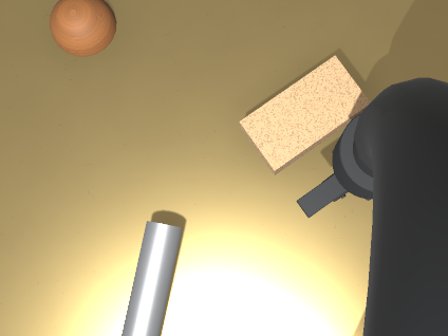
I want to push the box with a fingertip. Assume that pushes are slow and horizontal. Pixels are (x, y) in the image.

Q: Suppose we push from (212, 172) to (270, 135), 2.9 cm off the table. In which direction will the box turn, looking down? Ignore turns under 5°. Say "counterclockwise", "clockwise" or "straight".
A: straight
